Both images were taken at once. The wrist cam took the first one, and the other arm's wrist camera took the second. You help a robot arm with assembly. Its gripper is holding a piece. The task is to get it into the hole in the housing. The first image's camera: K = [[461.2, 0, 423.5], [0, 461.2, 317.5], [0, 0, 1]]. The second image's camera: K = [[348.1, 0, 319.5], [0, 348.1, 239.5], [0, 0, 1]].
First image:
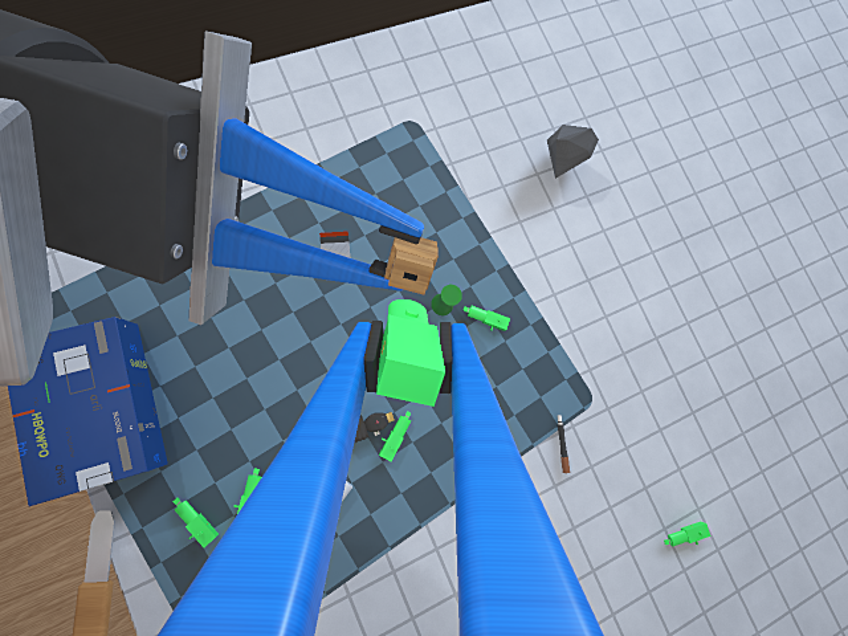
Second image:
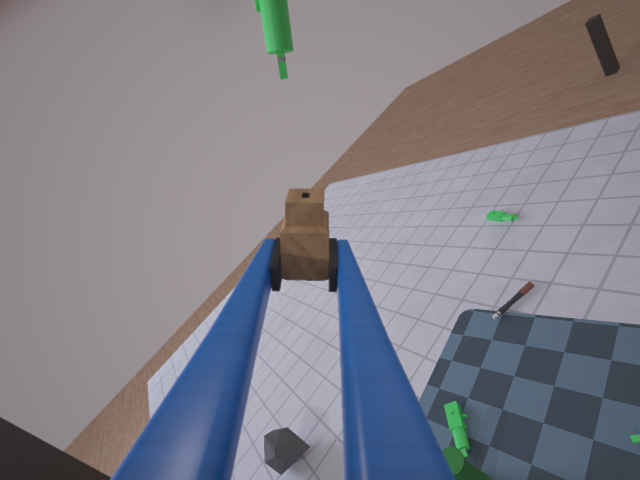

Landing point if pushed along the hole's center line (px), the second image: (288, 196)
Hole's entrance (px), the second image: (305, 195)
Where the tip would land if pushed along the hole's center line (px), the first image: (410, 262)
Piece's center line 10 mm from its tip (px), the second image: (277, 31)
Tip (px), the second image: (284, 78)
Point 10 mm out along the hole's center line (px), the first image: (409, 289)
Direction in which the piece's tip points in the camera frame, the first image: [-0.05, -0.38, 0.92]
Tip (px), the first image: (407, 303)
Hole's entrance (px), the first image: (410, 276)

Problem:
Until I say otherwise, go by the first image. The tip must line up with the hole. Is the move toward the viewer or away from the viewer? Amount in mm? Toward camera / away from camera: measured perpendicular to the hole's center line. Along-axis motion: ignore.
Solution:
Away, 4.9 mm

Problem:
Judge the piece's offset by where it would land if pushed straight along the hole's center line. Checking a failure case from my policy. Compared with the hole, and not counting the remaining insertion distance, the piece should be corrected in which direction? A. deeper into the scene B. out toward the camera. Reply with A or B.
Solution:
A

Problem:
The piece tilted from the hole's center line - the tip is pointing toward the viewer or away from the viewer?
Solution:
Away

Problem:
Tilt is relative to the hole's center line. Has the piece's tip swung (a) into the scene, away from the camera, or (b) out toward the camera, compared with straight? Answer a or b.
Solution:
a
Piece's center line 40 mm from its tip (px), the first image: (410, 376)
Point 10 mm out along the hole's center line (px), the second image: (305, 159)

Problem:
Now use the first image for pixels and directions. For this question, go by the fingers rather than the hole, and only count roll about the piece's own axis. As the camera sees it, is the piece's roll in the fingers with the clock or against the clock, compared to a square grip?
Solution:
with the clock

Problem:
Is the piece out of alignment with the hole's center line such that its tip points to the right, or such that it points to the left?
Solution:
Left

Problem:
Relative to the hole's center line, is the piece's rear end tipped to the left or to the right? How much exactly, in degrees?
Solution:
Right, 2°

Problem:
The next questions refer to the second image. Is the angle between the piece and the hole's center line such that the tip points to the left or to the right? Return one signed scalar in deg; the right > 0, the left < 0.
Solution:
7

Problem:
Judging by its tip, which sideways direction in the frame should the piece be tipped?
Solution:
Left
